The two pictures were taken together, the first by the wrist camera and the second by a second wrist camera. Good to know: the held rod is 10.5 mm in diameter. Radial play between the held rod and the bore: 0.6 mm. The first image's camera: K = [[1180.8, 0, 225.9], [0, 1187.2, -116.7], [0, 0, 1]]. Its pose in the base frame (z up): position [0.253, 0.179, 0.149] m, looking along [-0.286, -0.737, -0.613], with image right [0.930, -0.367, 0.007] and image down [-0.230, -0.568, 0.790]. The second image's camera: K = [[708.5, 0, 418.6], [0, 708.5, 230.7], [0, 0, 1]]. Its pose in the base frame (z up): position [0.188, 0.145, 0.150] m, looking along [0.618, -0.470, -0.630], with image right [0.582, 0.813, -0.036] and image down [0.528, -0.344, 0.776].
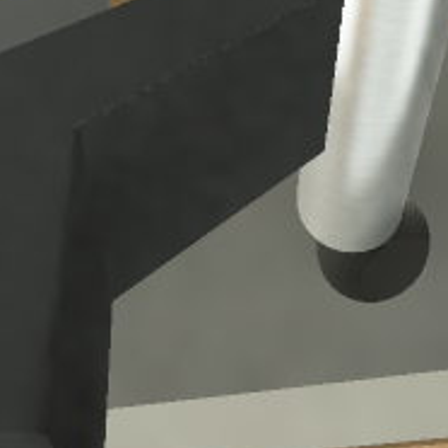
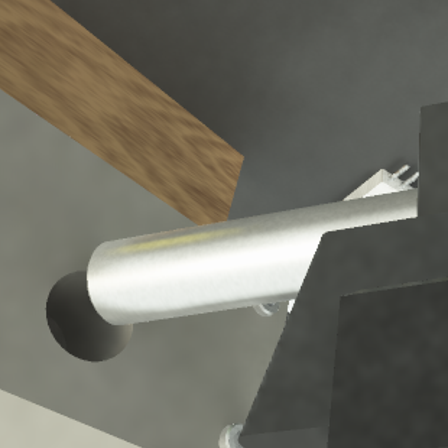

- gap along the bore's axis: 4.0 mm
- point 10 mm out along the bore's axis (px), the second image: (142, 291)
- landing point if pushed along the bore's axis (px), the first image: (360, 218)
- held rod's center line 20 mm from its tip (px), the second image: (261, 259)
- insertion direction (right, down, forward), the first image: [0.37, 0.57, 0.74]
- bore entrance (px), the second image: (91, 315)
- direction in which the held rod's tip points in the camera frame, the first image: [0.00, 0.64, 0.77]
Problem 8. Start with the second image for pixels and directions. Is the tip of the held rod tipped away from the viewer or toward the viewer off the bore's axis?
toward
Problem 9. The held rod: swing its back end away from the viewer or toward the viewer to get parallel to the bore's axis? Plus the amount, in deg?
toward, 15°
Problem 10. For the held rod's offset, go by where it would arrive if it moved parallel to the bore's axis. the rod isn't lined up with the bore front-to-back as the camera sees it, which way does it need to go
forward, toward the camera
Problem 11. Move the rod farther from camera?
No
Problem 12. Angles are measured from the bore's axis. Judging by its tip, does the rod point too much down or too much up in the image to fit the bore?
up
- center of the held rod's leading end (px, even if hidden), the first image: (349, 204)
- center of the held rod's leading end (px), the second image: (110, 283)
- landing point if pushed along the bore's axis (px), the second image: (91, 293)
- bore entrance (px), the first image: (372, 243)
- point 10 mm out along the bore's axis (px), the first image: (343, 206)
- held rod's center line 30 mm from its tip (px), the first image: (378, 40)
